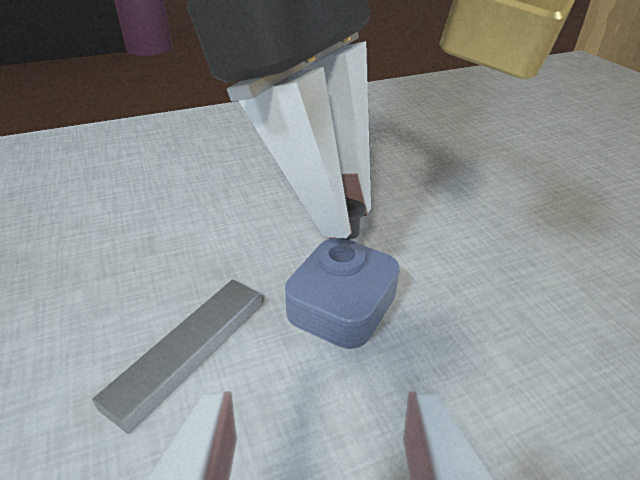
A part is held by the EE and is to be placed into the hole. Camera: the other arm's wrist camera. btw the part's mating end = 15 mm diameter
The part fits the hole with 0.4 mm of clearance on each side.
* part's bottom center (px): (346, 232)
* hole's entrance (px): (342, 253)
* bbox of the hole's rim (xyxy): [328, 245, 355, 262]
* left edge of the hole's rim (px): (328, 252)
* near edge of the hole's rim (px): (341, 262)
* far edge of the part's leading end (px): (347, 225)
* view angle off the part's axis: 55°
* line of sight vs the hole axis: 50°
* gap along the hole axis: 12 mm
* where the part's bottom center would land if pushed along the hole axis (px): (346, 247)
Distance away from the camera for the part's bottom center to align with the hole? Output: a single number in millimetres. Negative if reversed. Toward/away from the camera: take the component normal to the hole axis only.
-5
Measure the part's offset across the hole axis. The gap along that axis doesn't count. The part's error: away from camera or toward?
Away from the camera.
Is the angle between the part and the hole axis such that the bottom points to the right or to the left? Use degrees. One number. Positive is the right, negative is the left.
1
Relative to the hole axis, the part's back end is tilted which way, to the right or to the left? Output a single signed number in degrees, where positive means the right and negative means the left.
-1
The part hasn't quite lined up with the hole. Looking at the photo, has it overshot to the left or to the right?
It has overshot to the right.
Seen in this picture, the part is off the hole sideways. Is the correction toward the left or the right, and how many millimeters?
Toward the left, 2 mm
